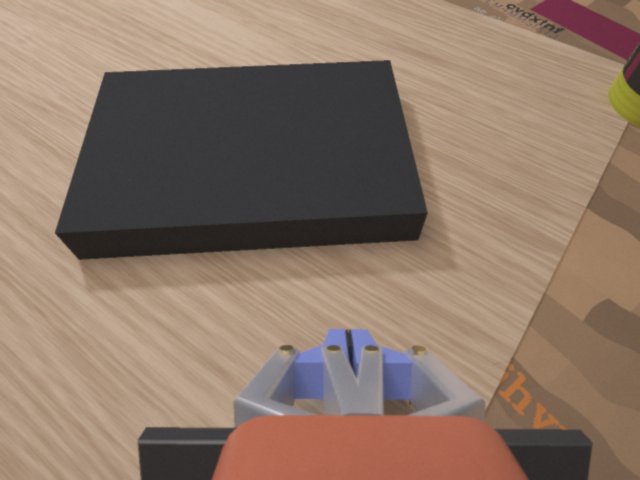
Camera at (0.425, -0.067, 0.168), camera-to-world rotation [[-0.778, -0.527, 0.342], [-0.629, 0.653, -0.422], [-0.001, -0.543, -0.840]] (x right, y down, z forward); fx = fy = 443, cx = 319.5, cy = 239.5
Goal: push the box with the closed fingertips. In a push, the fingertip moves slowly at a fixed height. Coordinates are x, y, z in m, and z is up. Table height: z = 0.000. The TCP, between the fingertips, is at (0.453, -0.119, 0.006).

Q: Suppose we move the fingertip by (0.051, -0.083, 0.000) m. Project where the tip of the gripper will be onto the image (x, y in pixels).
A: (365, 155)

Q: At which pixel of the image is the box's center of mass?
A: (249, 150)

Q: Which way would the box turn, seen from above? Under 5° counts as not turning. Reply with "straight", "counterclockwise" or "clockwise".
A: counterclockwise
